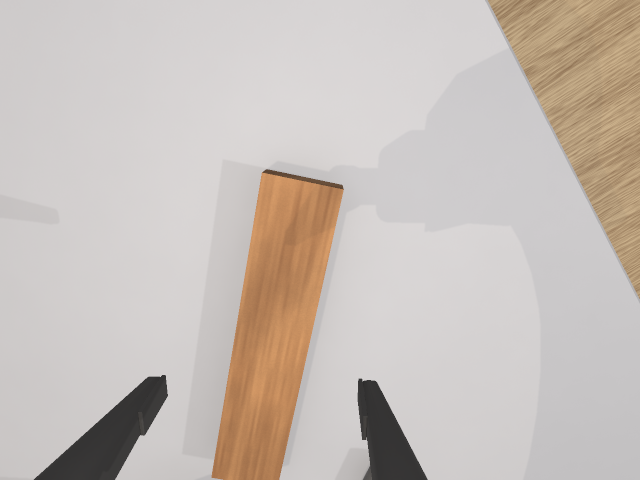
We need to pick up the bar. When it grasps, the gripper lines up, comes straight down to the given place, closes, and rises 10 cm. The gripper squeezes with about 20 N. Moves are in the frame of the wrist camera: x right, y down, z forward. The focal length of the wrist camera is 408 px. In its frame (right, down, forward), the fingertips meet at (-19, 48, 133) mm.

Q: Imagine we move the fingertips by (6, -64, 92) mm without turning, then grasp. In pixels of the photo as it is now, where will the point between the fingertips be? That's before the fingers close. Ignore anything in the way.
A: (297, 210)

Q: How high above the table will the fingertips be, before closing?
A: 8 mm

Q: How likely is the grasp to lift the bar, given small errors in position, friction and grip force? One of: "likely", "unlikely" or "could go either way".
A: likely
